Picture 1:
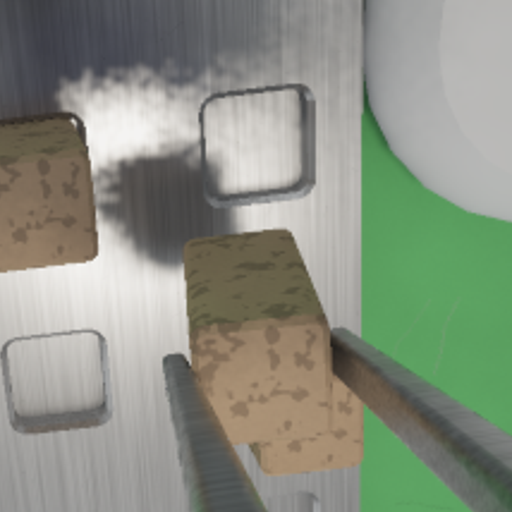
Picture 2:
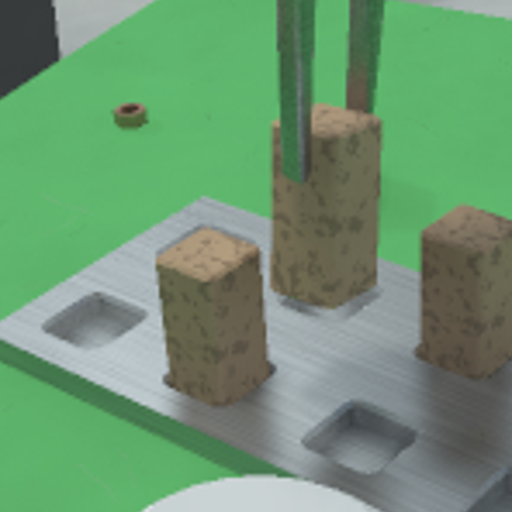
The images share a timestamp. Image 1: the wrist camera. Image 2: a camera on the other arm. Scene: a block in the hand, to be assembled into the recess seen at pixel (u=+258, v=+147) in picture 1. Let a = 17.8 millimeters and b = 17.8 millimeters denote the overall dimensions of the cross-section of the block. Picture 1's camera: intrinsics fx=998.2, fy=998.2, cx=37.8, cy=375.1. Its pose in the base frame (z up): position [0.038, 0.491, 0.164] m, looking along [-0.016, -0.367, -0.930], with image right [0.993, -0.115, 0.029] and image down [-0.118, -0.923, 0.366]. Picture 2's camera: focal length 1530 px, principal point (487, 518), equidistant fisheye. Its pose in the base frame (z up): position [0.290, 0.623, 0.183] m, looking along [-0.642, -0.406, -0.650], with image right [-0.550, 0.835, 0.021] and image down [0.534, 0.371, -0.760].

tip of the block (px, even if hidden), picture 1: (240, 283)
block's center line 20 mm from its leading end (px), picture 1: (250, 328)
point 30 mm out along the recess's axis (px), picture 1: (303, 176)
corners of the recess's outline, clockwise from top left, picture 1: (204, 100), (308, 88), (310, 191), (209, 204)
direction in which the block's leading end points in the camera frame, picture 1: [0.11, -0.42, 0.90]
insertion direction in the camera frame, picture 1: [-0.03, -0.37, 0.93]
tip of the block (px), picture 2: (323, 289)
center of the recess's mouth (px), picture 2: (362, 435)
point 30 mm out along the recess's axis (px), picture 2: (358, 322)
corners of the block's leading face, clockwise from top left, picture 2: (273, 292), (315, 270), (374, 287), (332, 310)
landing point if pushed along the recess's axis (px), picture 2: (328, 388)
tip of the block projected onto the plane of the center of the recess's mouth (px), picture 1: (210, 243)
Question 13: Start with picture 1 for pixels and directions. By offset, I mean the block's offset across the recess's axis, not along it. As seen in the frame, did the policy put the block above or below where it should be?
Below
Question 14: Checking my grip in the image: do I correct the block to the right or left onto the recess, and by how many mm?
Right, 7.8 mm
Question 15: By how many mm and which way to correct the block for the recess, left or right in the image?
7.8 mm right
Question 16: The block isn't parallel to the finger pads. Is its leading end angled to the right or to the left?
right
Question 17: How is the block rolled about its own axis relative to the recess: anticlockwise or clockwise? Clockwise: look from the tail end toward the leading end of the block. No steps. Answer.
anticlockwise
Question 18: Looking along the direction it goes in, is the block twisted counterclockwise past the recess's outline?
Yes.
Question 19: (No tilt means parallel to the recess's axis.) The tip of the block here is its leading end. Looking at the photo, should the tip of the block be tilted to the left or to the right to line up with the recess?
To the left.
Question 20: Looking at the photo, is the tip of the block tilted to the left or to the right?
To the right.
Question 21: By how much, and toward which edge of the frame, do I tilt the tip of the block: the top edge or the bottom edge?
3.5° toward the bottom edge
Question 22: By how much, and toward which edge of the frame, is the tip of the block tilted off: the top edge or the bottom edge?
3.5° toward the top edge
